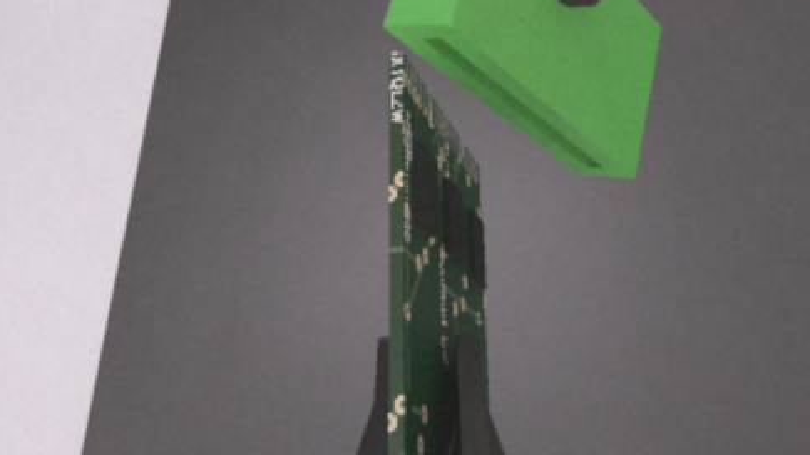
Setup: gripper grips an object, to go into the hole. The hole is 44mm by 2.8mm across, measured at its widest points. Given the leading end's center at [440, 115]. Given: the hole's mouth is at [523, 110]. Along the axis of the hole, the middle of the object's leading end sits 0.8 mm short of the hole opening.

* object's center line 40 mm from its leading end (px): [447, 431]
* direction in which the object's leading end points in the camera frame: [-0.04, -0.86, 0.50]
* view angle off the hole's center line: 72°
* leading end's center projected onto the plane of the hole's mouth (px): [441, 109]
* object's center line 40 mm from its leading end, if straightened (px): [357, 423]
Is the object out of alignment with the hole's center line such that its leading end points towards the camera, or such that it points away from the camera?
away
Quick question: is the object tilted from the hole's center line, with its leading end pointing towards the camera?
no
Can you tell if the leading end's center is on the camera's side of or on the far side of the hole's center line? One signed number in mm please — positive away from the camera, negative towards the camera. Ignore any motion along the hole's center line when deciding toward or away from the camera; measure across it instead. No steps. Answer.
8.7
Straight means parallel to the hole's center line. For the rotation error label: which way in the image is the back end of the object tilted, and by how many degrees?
Right, 15°
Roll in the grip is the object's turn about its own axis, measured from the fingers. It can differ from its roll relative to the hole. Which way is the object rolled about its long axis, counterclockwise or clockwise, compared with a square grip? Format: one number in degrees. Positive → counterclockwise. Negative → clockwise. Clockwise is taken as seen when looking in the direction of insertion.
15
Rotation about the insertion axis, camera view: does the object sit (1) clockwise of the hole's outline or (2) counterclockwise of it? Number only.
1
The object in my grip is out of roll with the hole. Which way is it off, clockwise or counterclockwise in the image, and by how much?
Clockwise, by 19°.
